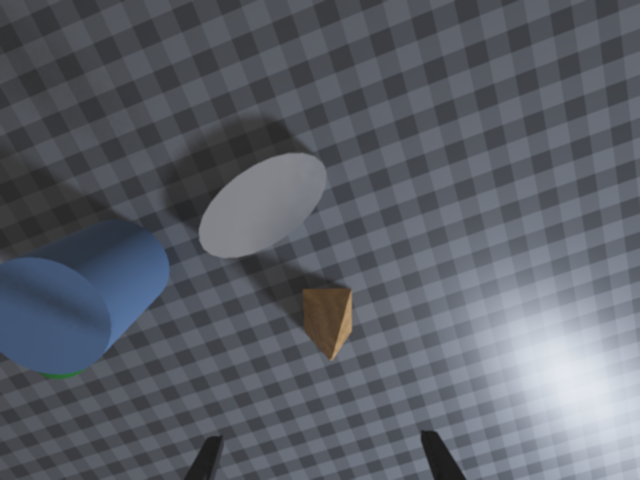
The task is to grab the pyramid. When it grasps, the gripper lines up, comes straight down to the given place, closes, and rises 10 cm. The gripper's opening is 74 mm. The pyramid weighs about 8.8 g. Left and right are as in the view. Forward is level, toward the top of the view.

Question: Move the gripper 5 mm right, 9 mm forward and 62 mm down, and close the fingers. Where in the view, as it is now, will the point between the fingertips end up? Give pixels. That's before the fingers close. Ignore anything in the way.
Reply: (329, 328)

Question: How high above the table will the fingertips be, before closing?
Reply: 28 mm

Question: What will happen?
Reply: It's held firmly, and lifts cleanly.
